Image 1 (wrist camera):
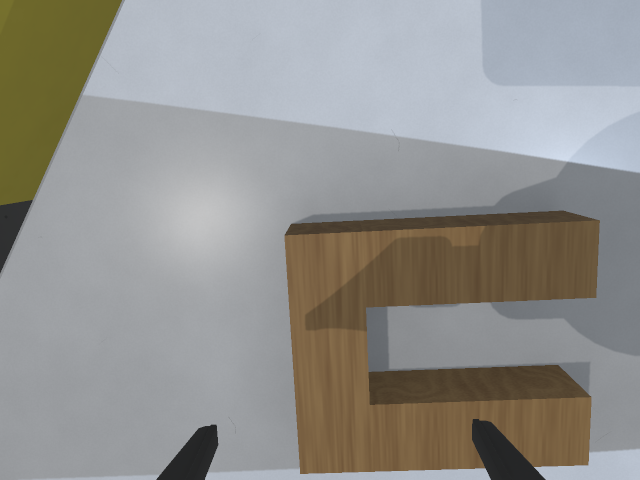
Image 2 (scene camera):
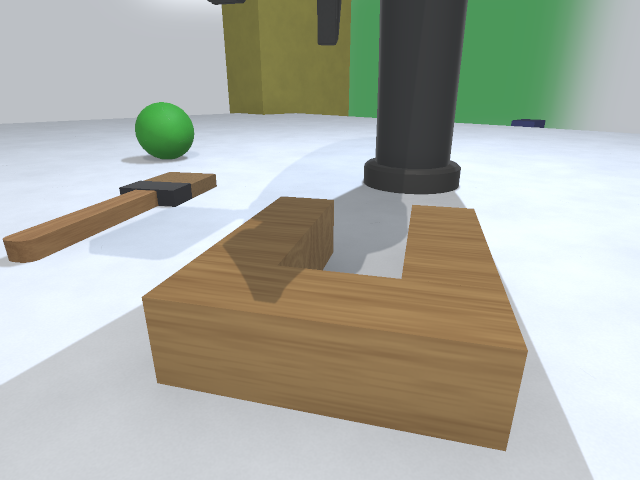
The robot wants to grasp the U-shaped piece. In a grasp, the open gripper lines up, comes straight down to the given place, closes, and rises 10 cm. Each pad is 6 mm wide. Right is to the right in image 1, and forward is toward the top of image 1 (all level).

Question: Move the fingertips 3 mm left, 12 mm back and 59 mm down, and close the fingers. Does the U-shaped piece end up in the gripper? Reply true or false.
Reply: false
